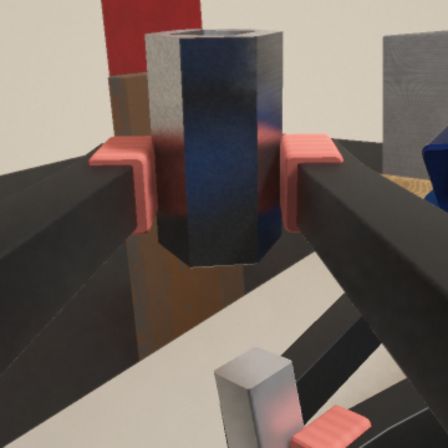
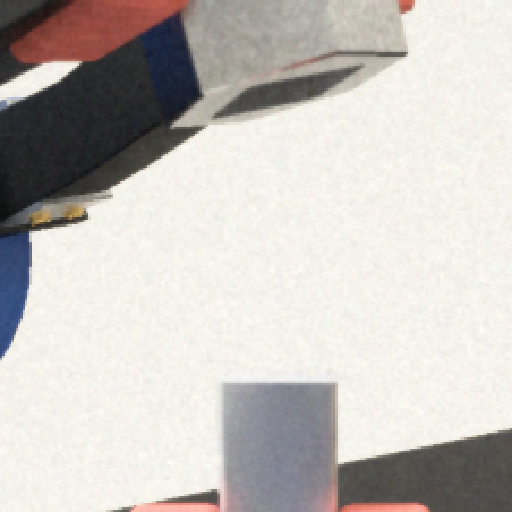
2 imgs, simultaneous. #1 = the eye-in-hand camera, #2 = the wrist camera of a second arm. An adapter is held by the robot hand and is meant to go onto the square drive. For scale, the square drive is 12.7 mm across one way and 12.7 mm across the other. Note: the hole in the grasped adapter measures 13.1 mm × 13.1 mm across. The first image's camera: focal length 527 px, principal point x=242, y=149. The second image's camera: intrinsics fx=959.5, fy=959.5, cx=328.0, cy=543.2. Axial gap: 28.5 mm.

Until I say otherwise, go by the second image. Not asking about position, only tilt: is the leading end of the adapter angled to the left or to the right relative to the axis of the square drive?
right
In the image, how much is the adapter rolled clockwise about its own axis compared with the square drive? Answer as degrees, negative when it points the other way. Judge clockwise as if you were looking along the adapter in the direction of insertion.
-25.2
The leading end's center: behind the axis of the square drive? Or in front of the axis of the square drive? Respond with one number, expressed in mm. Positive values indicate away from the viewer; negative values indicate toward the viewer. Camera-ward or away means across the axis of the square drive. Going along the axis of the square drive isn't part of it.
+1
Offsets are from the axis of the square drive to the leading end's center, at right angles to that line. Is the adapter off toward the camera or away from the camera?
away from the camera
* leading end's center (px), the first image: x=220, y=240
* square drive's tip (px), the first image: x=252, y=366
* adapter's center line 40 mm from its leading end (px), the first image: x=215, y=47
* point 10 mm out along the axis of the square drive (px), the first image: x=243, y=322
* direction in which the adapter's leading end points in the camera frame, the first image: [0.01, 0.96, 0.28]
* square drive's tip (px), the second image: x=279, y=375
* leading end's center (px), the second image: x=285, y=92
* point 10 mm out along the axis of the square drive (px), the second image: x=278, y=280
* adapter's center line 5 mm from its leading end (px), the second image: x=272, y=40
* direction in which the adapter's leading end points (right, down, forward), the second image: [0.25, 0.93, 0.27]
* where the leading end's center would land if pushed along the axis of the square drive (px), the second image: x=288, y=374
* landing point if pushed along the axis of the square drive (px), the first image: x=245, y=367
